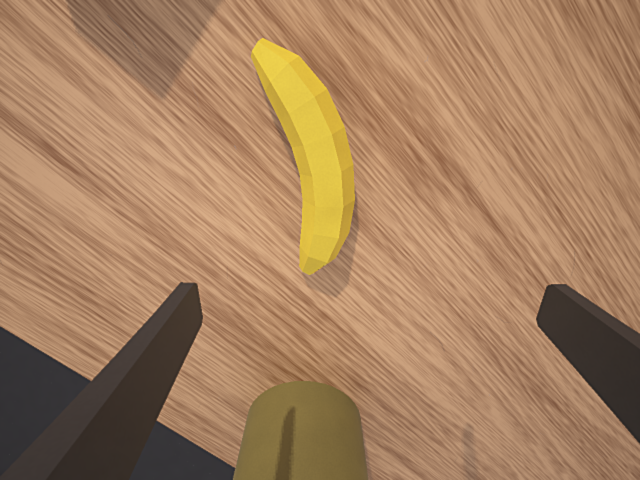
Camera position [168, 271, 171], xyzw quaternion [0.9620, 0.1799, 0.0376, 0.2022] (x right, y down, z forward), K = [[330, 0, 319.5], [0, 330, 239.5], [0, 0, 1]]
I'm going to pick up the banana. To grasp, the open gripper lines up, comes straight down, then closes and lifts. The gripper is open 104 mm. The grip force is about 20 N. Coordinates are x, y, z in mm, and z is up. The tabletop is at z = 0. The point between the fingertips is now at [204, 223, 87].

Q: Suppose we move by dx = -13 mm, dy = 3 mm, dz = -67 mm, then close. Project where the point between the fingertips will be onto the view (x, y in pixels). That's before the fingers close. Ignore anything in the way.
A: [330, 208]

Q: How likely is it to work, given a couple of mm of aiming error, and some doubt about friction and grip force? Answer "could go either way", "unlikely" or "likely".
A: could go either way
